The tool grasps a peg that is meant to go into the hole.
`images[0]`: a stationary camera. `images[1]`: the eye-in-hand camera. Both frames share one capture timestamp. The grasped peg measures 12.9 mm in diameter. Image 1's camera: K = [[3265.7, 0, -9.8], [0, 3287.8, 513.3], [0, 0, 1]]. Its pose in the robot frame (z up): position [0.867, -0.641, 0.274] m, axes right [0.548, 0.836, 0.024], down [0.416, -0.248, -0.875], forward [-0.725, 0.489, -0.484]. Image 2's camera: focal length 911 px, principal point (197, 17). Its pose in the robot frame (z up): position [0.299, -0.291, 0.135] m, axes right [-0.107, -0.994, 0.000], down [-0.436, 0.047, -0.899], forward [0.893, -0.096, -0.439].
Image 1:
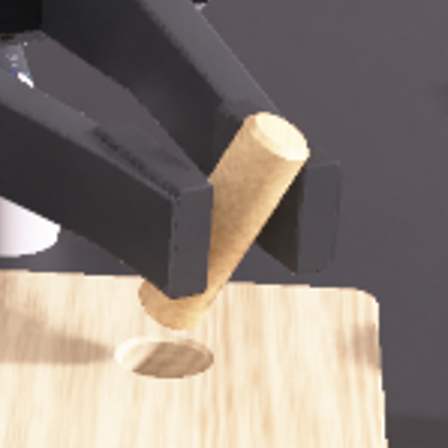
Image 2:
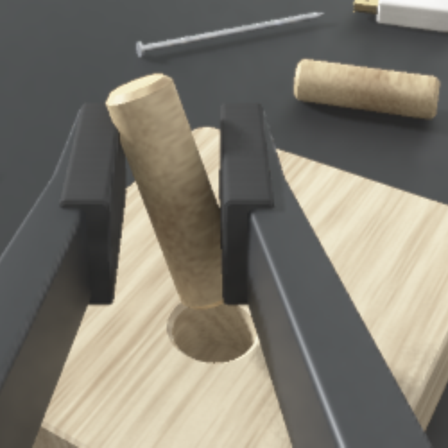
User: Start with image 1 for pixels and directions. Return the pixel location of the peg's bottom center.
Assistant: (165, 312)
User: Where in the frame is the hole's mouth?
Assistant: (164, 356)
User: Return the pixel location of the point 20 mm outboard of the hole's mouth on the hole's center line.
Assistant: (170, 257)
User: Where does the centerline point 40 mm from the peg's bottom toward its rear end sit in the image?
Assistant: (273, 143)
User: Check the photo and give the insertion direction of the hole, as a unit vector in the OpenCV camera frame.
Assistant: [-0.02, 0.87, 0.48]
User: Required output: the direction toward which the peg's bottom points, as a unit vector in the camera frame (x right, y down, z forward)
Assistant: [-0.46, 0.72, 0.53]
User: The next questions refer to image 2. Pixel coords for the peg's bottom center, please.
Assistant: (214, 294)
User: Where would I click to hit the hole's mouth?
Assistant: (214, 326)
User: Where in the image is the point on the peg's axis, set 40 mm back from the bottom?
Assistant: (141, 98)
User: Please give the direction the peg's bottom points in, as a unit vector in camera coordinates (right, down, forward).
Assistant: [0.34, 0.93, 0.12]
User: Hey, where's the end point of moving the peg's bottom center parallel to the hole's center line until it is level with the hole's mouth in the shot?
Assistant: (214, 329)
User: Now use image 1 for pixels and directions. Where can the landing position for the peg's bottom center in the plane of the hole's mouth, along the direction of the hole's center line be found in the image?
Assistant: (162, 354)
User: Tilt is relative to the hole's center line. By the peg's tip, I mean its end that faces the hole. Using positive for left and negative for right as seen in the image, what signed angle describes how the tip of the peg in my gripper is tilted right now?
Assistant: 26°
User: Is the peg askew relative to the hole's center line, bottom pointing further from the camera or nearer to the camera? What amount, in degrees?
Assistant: further, 5°
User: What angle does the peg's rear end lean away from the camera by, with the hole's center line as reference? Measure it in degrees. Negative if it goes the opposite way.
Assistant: -5
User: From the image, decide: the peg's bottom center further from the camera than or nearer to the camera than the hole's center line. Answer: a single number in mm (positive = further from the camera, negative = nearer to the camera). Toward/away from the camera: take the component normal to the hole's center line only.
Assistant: 0.6
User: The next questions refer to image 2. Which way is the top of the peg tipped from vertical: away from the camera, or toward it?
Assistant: away
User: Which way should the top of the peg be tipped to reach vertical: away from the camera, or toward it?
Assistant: toward
